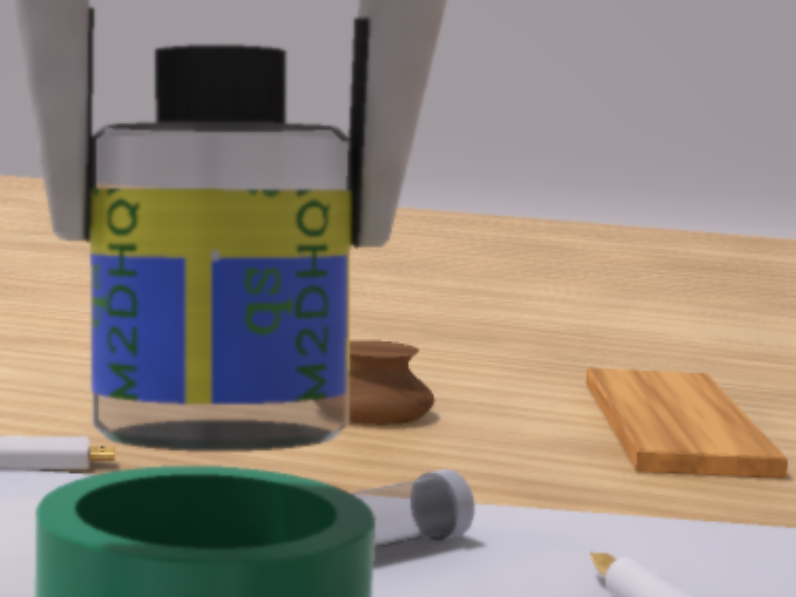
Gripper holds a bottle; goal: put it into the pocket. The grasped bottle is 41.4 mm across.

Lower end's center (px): (220, 434)
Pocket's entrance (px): (206, 508)
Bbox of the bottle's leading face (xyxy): [105, 419, 335, 451]
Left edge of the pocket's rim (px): (75, 505)
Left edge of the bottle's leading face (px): (105, 434)
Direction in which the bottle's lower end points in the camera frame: [0.00, 0.99, 0.10]
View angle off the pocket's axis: 74°
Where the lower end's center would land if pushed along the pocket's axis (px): (218, 510)
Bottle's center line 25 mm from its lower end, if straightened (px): (225, 281)

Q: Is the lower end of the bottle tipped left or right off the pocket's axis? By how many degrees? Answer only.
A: Right, 2°

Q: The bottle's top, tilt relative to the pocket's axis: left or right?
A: Left

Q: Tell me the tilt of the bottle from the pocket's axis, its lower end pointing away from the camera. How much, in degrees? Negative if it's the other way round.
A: -6

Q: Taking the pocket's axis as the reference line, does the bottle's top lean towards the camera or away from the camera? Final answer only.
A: Away

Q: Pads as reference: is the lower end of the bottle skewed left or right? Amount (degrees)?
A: Right, 1°
